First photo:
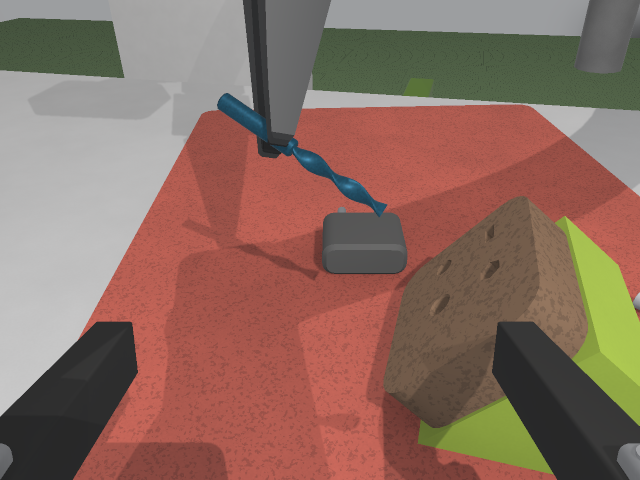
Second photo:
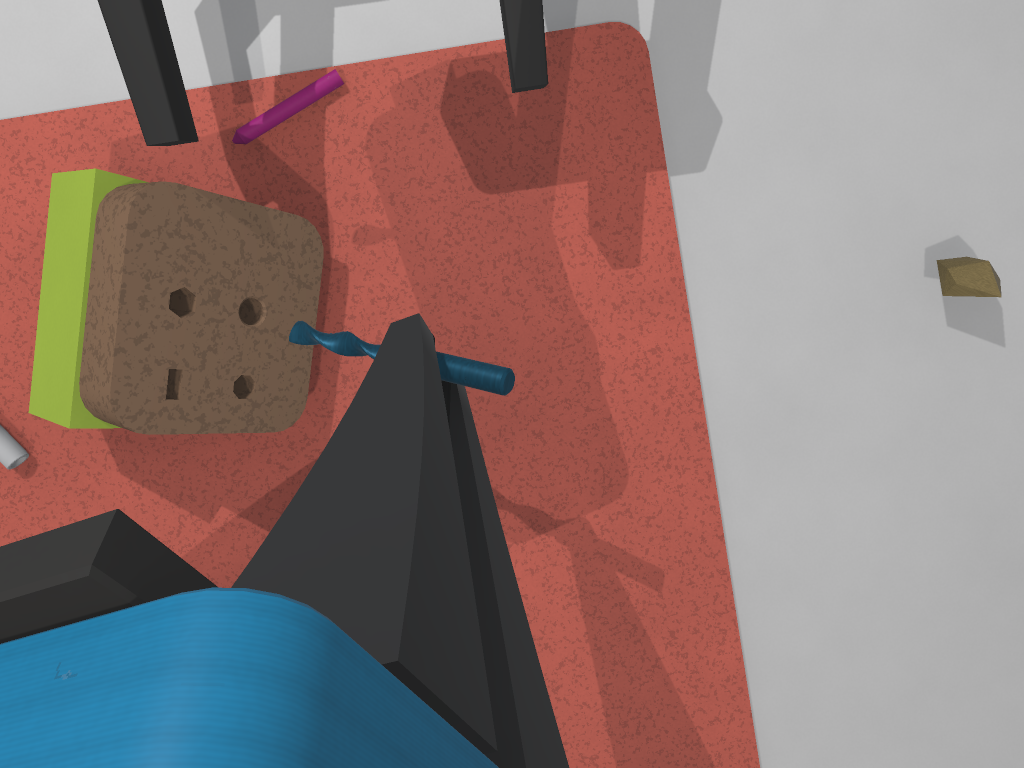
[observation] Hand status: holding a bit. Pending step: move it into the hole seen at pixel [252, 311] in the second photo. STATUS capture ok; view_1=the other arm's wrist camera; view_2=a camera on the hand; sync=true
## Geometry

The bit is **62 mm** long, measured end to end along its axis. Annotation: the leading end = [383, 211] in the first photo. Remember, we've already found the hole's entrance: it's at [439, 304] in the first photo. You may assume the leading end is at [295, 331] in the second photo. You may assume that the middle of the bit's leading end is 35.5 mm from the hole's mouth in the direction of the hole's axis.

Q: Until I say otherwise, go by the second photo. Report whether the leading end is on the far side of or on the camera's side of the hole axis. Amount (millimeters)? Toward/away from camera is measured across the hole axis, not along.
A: 10.7 mm to the camera's side
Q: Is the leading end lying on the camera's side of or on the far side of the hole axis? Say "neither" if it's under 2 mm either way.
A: Camera's side
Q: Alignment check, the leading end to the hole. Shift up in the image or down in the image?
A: Up
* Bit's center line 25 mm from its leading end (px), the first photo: [318, 166]
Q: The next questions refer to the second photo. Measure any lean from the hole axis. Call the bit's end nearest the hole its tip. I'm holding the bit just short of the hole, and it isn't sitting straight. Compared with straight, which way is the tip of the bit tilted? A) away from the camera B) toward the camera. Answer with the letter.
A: B
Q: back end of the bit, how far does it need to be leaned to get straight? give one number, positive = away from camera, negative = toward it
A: -10°
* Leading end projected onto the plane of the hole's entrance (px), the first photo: [464, 281]
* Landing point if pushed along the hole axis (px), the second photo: [217, 320]
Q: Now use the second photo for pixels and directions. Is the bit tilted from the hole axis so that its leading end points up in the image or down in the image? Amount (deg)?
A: 4° up
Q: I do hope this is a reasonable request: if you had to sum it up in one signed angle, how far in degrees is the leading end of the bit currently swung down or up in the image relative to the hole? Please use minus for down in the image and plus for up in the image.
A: +4°
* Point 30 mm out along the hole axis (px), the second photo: [317, 319]
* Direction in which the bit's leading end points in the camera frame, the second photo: [-0.87, -0.21, 0.46]
